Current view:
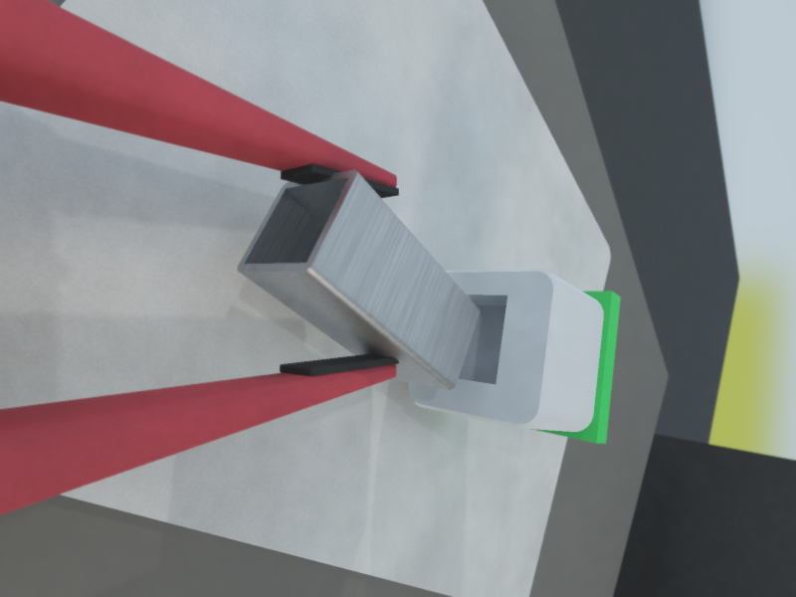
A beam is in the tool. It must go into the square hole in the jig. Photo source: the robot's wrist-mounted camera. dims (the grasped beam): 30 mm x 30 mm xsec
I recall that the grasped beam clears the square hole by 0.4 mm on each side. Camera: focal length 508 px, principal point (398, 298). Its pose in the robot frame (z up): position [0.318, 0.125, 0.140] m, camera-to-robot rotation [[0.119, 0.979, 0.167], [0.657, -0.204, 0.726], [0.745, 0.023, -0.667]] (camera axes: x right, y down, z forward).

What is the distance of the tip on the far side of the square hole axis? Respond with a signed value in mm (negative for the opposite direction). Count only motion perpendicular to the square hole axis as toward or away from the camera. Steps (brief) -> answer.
Tip at (431, 343), square hole at (464, 336)
Gap along the axis ≈ 14.0 mm
Pushed straight in, it lands at (454, 349)
Its miss has a component of 6.1 px further from the camera
Scale that way ≈ 2.28 px/mm
Offset = 6.1 / 2.28 = 2.7 mm
Answer: +2.7

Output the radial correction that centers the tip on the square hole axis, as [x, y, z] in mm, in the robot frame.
[-4.8, 2.2, 3.5]

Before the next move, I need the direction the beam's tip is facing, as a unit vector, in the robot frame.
[0.67, 0.74, -0.03]

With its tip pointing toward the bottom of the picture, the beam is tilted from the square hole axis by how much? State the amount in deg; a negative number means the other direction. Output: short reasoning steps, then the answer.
Tip at (431, 343)
50 mm back along its center line: (341, 263)
If it were straight, that would be at (320, 315)
The difference has a component of 56.3 px toward the top of the picture
At about 3.64 px/mm, that's 56.3 / 3.64 = 15.5 mm
Its tail end leans asin(15.5 / 50) = 18° that way, so its tip points toward the bottom of the picture
Answer: +18

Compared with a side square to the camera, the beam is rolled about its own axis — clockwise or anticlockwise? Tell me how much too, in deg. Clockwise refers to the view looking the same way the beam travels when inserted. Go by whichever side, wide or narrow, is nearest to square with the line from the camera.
anticlockwise, 28°

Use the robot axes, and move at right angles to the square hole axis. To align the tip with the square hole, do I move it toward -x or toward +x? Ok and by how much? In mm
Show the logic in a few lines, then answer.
Move toward the bottom of the picture ≈ -5.7 mm, along [0.90, -0.41, -0.14]
Move further from the camera ≈ -2.7 mm, along [-0.13, 0.06, -0.99]
x: -5.7 × 0.9 + -2.7 × -0.13 = -4.8 mm
Answer: -x, 4.8 mm

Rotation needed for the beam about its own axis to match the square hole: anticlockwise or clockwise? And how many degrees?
0°

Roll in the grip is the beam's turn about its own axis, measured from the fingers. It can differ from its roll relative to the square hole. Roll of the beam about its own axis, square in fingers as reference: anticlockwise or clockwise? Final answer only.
clockwise
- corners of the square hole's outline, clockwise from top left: (436, 293), (507, 295), (495, 384), (424, 373)
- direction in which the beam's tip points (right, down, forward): [0.54, 0.51, 0.67]
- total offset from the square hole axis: 6.3 mm
